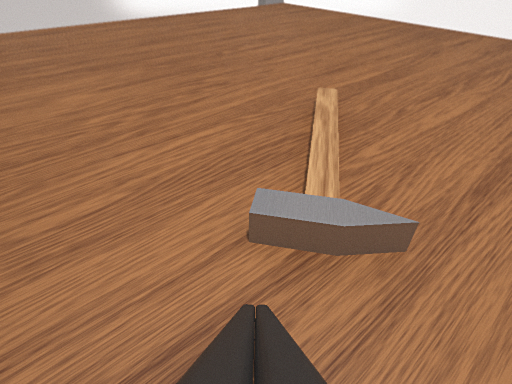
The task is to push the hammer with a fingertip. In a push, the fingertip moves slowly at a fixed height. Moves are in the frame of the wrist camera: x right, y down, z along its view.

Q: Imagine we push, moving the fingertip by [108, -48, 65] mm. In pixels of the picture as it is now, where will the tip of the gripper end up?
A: [409, 209]

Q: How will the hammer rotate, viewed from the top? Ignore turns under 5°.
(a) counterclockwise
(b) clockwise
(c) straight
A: a

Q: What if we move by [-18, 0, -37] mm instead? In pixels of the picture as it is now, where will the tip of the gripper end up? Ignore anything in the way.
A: [206, 352]
